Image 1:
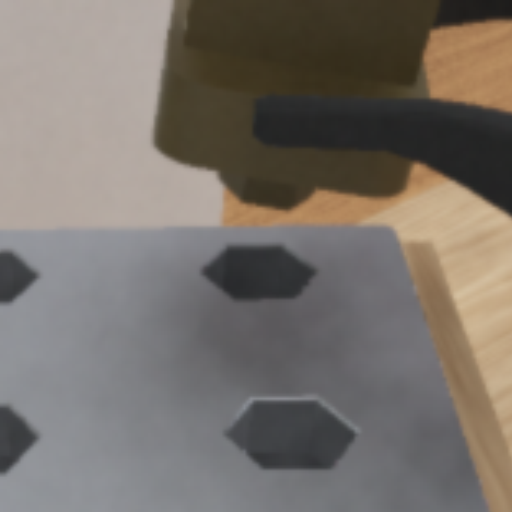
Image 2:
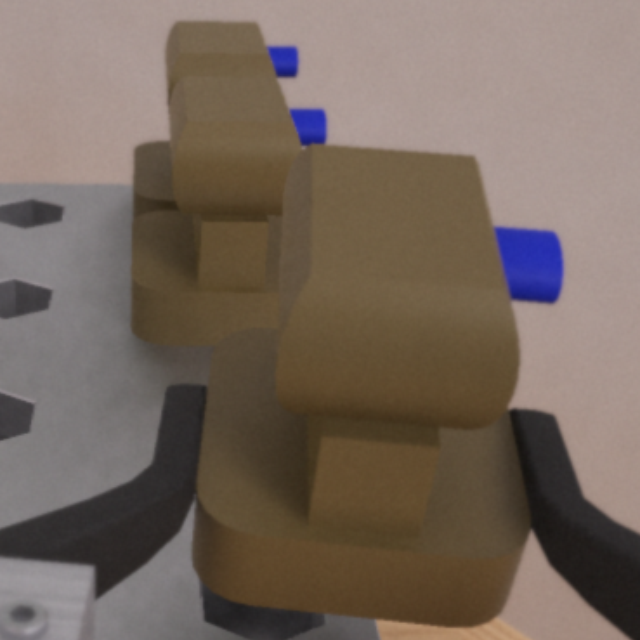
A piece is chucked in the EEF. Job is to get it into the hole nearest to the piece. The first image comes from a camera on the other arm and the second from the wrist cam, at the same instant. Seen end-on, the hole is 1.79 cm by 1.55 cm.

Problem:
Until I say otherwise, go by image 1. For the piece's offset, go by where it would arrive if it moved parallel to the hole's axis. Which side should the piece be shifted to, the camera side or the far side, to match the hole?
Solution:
The camera side, 8.7 mm.

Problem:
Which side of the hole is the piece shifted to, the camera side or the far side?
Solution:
The far side, 8.7 mm.

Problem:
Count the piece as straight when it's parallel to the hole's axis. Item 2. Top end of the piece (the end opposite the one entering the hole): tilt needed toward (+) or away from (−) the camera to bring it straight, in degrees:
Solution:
2°

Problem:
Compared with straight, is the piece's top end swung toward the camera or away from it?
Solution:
The top end is swung away from the camera.

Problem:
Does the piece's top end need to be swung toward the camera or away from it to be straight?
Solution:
The top end needs to be swung toward the camera.

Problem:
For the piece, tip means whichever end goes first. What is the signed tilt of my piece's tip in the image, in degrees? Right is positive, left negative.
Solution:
-8°

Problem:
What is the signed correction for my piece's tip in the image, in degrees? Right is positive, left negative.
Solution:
8°

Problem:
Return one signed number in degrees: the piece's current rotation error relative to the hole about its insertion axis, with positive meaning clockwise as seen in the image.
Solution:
7

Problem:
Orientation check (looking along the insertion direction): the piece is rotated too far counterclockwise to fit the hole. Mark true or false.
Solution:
False

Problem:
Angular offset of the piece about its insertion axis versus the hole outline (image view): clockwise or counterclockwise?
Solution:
clockwise
